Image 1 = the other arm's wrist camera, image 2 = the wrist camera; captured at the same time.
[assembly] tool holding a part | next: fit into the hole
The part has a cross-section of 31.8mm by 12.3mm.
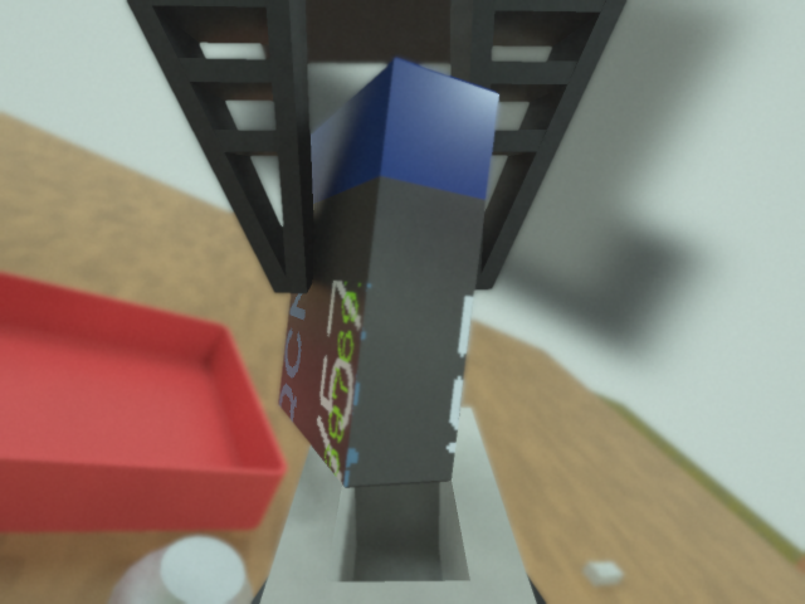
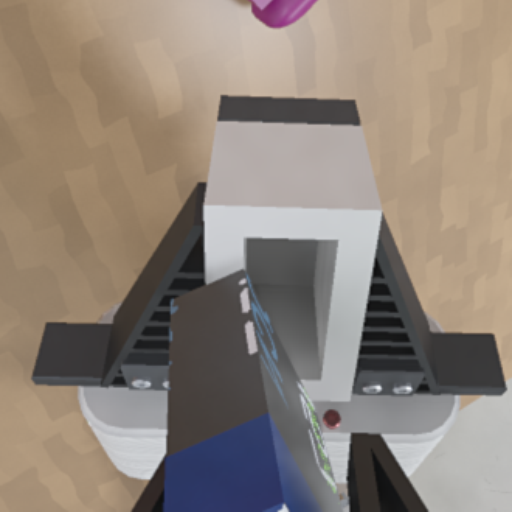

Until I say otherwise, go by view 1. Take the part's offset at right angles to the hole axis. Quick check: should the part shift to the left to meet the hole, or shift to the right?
It should shift to the right.

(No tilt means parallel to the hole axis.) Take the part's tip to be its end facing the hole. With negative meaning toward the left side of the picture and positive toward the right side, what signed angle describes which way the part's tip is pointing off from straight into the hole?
-8°

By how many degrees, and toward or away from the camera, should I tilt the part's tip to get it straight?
12 degrees, away from the camera.

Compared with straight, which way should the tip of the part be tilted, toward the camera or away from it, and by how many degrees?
Away from the camera, 12°

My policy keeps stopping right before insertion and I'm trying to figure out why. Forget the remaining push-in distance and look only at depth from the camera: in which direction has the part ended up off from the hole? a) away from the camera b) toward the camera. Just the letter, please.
b
